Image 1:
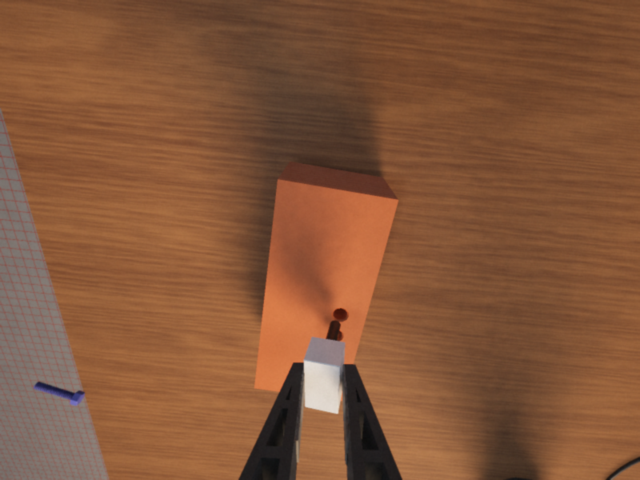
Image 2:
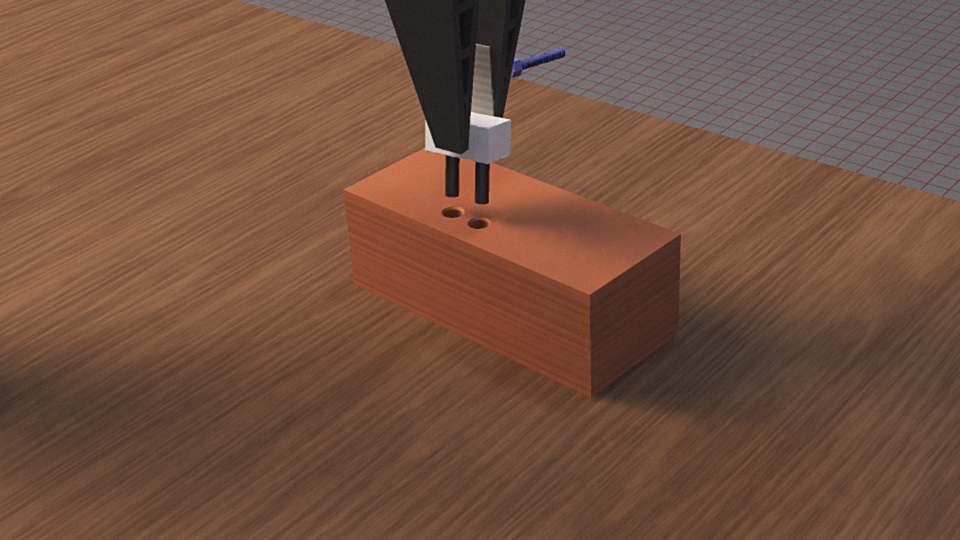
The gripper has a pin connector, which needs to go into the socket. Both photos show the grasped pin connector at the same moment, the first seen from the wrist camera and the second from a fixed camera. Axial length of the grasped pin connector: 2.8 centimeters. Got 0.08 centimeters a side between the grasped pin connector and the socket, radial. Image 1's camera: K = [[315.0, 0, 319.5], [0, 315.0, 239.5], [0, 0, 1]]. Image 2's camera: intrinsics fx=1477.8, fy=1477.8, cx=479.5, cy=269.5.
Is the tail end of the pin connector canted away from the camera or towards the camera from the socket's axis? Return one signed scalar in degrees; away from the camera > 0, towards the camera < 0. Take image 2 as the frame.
11
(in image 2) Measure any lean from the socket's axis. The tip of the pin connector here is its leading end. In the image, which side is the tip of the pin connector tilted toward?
Left
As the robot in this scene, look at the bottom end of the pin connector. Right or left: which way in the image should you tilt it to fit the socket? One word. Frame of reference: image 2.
right
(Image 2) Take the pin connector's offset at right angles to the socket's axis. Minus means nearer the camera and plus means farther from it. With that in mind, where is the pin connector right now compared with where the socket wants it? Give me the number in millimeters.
+1.1 mm
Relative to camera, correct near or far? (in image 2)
Near
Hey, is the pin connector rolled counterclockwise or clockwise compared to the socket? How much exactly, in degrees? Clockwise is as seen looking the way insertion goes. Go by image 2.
9° counterclockwise
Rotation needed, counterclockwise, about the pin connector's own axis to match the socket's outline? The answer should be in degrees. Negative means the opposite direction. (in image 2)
-9
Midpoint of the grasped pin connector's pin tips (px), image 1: (335, 335)
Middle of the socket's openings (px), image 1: (337, 325)
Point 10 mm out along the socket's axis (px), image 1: (338, 340)
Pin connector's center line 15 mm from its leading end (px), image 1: (328, 361)
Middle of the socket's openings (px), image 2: (465, 217)
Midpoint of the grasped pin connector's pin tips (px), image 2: (466, 198)
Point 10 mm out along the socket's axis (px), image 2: (464, 191)
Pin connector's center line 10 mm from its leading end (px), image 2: (467, 169)
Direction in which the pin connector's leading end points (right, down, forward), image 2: [-0.02, 0.94, 0.35]
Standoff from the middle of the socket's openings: 6.5 mm
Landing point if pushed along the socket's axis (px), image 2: (467, 215)
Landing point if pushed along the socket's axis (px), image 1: (334, 325)
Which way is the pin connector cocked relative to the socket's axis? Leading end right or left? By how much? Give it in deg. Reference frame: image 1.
11° right
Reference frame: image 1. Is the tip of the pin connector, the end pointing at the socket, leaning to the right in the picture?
Yes
